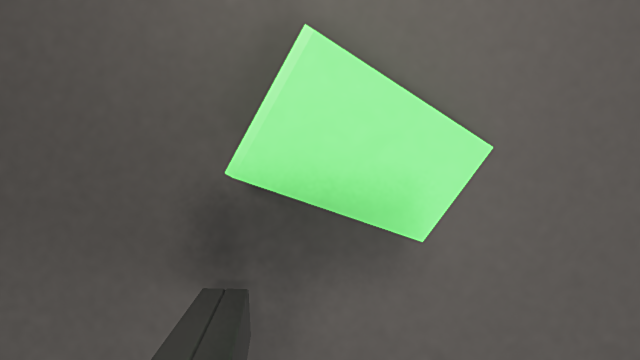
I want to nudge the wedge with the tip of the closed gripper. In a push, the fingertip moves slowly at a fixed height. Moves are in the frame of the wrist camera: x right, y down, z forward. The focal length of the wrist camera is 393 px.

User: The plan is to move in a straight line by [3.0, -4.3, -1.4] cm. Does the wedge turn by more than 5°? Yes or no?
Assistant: No

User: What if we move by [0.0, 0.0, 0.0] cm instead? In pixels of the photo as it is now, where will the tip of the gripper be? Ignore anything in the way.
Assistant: [228, 309]

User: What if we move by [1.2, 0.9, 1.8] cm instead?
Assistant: [277, 319]
